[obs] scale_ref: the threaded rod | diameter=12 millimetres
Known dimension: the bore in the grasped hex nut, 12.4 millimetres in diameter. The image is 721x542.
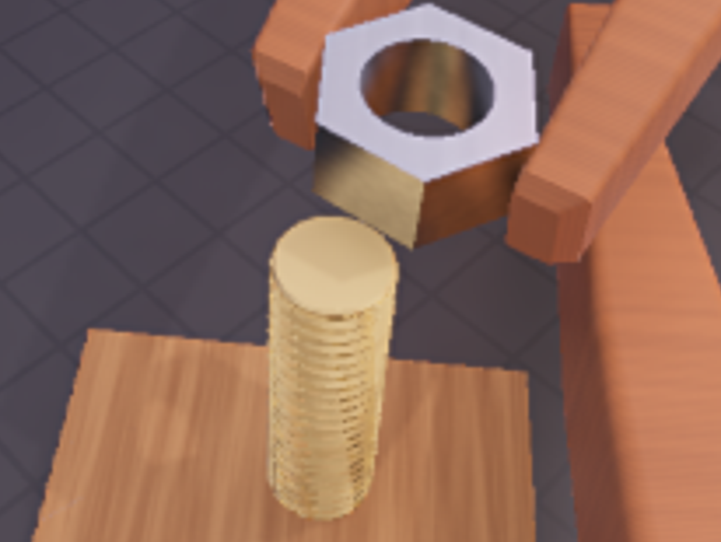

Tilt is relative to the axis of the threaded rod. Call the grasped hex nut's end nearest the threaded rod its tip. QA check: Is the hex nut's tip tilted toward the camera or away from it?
The tip is tilted 3° away from the camera.
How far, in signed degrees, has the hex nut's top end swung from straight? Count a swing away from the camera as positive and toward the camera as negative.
-3°
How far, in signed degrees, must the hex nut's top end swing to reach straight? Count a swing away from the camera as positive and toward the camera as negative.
+3°
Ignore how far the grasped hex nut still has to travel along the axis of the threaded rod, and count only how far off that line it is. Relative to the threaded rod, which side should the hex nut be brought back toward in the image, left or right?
Left
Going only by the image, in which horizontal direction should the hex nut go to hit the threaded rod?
Leftward
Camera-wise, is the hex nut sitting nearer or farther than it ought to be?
farther
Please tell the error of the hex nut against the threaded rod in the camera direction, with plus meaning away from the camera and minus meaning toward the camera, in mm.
+12.2 mm
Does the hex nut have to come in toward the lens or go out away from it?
in
